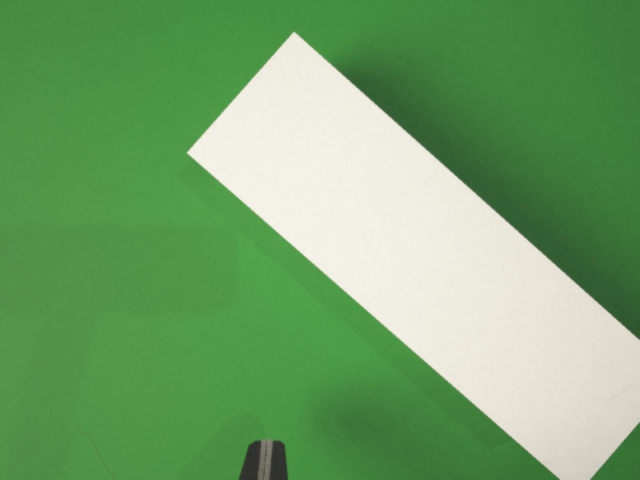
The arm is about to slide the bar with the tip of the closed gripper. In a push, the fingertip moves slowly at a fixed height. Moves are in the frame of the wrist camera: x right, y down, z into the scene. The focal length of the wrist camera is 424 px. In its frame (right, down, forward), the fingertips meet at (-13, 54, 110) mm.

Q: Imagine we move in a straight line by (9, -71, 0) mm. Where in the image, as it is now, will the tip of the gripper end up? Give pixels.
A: (304, 176)

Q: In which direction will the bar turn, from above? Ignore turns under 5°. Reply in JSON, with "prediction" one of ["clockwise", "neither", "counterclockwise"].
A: {"prediction": "clockwise"}
